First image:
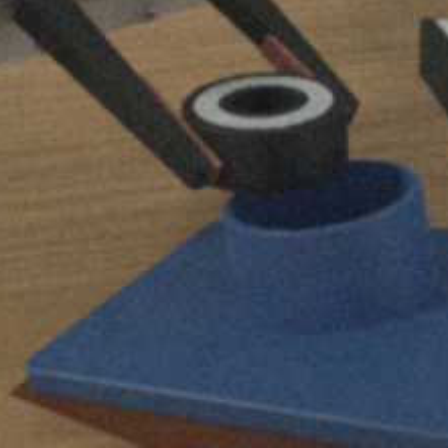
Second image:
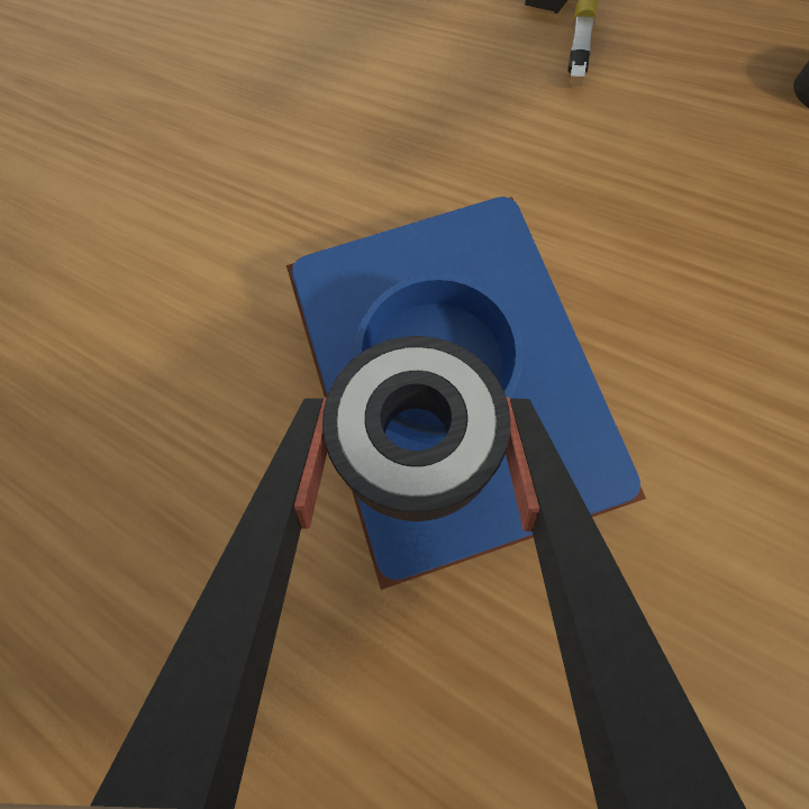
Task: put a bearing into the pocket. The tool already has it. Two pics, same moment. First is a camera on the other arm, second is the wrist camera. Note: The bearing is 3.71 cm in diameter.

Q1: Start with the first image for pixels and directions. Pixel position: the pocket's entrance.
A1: (320, 193)
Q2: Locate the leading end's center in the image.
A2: (267, 156)
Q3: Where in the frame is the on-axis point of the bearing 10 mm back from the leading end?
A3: (264, 115)
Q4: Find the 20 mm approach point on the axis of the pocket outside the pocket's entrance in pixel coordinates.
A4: (303, 100)
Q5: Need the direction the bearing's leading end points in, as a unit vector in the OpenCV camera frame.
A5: [0.07, 0.97, 0.23]
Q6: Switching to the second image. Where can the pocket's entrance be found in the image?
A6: (438, 349)
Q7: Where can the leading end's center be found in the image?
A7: (415, 437)
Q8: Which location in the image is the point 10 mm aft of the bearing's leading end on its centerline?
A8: (415, 422)
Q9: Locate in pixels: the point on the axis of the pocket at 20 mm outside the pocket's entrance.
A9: (444, 315)
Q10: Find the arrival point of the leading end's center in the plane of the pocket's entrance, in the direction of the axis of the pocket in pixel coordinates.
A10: (415, 439)
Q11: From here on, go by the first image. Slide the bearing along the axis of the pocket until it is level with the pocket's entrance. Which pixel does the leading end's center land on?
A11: (269, 170)
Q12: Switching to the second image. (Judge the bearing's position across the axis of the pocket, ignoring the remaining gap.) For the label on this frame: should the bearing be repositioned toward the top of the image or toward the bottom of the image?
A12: Top
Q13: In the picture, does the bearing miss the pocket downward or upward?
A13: It misses downward in the picture.
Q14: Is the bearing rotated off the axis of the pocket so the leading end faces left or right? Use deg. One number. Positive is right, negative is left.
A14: 0
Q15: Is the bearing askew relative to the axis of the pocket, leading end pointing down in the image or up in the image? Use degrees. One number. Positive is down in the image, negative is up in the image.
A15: 10
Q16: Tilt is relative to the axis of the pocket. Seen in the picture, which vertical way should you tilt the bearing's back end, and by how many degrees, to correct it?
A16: Down, 10°
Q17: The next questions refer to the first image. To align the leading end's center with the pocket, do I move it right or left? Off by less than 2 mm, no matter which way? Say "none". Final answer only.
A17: Right
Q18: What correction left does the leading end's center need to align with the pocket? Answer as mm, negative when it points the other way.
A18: -9.9
